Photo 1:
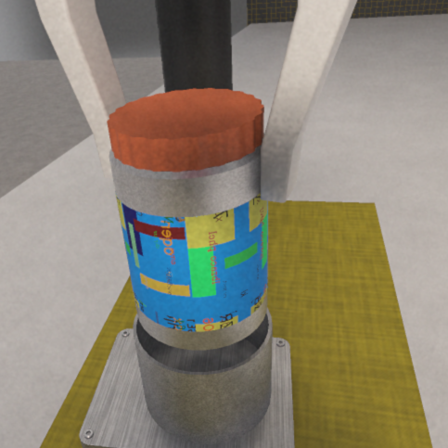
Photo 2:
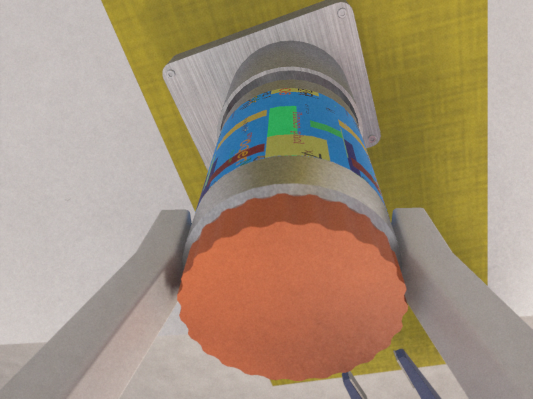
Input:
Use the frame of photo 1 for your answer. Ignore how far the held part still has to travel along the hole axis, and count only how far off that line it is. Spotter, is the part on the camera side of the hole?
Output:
No

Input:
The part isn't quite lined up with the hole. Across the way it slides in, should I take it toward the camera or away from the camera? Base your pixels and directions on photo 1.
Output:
toward
